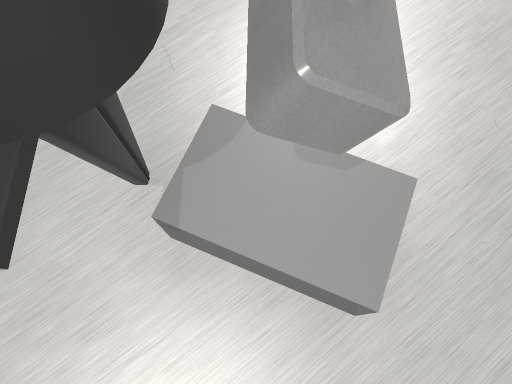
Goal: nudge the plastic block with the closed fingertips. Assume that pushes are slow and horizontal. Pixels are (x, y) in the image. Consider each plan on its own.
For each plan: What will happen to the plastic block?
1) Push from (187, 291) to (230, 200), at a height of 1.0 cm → It slides, and turns clockwise by about 30° (seen from above).
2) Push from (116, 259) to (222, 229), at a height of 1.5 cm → It slides, and turns clockwise by about 15° (seen from above).
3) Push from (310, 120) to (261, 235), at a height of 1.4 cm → It slides, and turns counterclockwise by about 25° (seen from above).
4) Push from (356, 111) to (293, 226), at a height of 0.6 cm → It slides, and turns clockwise by about 25° (seen from above).
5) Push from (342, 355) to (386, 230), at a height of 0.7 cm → It slides, and turns counterclockwise by about 40° (seen from above).
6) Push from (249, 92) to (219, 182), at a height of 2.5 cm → It slides, and turns counterclockwise by about 30° (seen from above).
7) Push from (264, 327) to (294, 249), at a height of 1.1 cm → It slides, and turns counterclockwise by about 15° (seen from above).
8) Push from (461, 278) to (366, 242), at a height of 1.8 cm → It slides along with almost no turn.
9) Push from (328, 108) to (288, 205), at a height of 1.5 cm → It slides along with almost no turn.
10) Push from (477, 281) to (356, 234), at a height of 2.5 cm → It slides along with almost no turn.
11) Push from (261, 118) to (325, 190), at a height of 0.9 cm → It slides, and turns clockwise by about 15° (seen from above).
